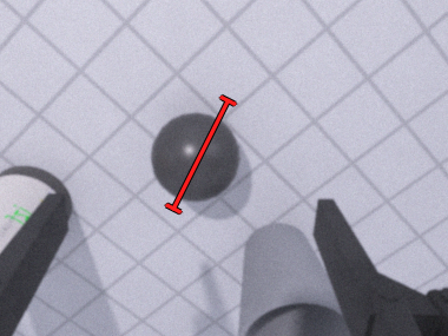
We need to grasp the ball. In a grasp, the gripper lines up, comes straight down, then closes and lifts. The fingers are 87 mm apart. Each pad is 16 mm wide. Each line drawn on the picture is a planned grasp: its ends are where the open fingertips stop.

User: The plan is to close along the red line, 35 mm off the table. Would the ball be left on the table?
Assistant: No.
